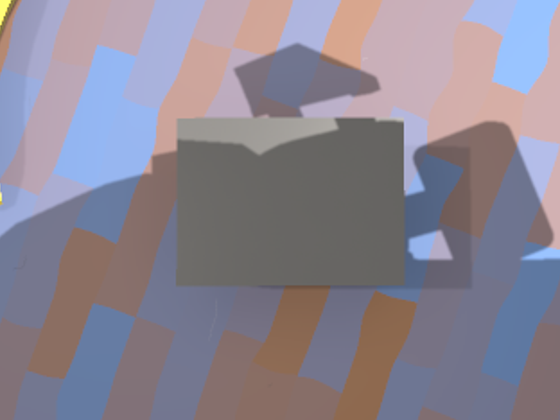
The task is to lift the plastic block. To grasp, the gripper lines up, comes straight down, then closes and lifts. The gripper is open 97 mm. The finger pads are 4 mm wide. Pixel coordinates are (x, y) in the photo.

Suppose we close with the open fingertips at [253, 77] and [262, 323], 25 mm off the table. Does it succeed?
Yes.
